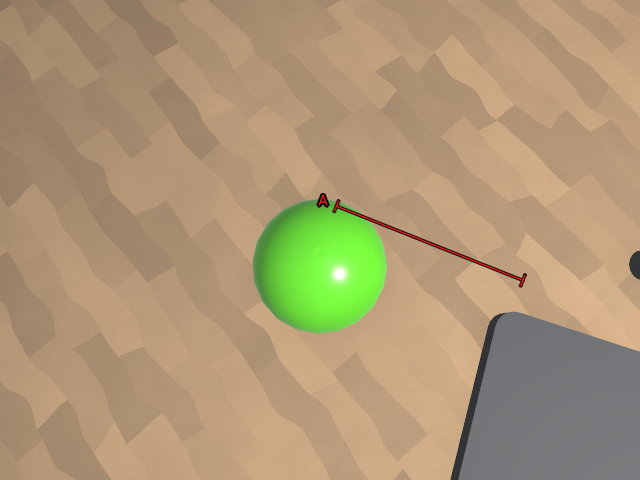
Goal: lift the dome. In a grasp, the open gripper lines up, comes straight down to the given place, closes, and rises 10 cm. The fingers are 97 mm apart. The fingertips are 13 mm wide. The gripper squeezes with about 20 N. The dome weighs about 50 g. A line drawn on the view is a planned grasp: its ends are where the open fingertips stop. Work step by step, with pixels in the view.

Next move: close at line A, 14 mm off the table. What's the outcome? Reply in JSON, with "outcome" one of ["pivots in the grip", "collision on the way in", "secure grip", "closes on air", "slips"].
Open fingertips: (336, 206) and (522, 280)
Way in: a finger hits the dome at (331, 210).
Answer: {"outcome": "collision on the way in"}
